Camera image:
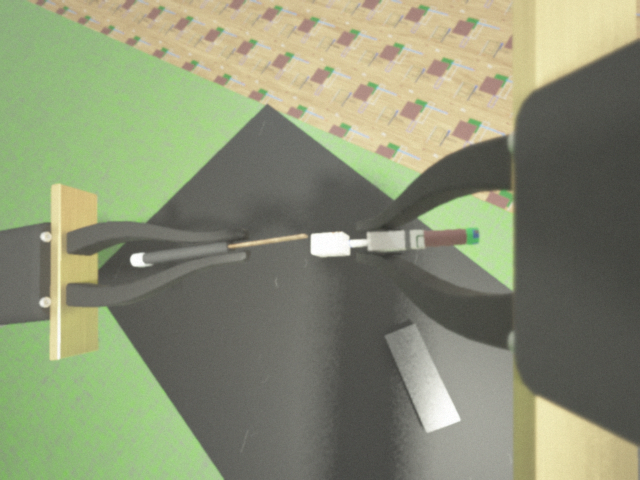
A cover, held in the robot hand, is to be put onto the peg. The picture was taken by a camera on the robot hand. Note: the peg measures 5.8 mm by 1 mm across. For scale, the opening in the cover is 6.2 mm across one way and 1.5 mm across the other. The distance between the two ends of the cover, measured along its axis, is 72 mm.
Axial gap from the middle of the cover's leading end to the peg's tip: 3.3 mm
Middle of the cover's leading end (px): [316, 245]

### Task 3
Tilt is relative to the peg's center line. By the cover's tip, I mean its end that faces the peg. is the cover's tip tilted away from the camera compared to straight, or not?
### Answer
yes
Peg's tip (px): [305, 235]
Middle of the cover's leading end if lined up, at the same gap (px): [312, 234]
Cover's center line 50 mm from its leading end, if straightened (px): [422, 231]

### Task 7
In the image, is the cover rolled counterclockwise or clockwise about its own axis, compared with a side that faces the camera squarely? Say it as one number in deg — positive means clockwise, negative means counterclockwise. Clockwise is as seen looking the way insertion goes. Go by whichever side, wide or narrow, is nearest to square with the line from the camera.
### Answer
8

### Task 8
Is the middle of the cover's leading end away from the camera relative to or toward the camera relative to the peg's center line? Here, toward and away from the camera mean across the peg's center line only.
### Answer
Away

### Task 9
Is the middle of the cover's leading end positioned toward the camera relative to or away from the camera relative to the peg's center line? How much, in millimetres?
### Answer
Away, 4.5 mm
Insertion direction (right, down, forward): [-0.97, 0.14, 0.22]
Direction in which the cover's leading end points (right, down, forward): [-0.95, 0.06, 0.31]

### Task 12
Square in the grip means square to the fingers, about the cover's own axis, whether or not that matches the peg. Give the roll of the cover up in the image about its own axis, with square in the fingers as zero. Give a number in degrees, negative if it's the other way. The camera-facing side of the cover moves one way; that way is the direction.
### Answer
8
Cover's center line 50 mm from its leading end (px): [423, 239]
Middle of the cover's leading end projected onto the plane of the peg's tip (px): [309, 246]
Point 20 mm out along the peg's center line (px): [347, 229]
